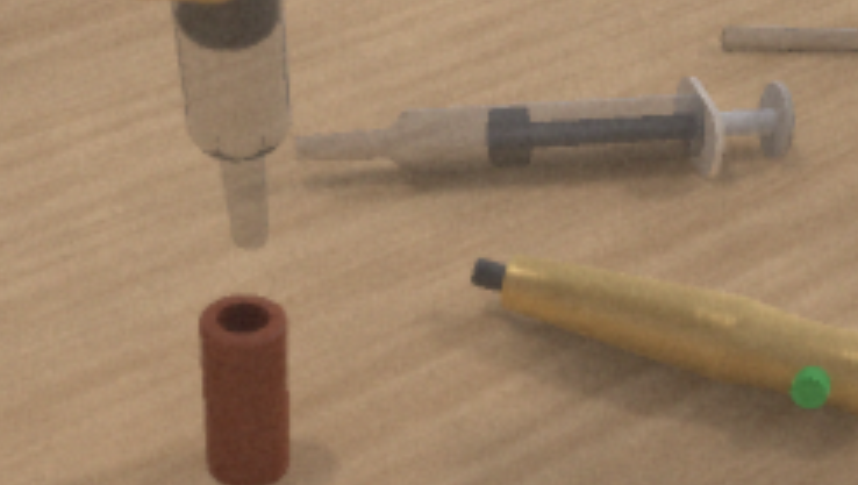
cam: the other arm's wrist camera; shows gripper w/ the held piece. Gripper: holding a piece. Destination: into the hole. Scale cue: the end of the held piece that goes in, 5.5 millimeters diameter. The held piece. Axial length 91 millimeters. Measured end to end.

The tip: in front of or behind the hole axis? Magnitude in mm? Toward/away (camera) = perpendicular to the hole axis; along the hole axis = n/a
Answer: 11.0 mm in front

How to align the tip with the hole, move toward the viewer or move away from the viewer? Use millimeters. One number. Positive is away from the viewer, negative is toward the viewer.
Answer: 11.0

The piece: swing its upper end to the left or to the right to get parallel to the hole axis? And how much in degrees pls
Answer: 3° right

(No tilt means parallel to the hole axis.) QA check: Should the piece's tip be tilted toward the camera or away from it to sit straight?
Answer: The tip should be tilted 19° toward the camera.
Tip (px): [250, 235]
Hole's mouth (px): [243, 317]
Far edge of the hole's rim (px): [242, 302]
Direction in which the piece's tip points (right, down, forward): [0.00, 0.50, 0.86]
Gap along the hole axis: 19.8 mm
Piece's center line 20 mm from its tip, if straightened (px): [245, 85]
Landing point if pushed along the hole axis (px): [253, 366]
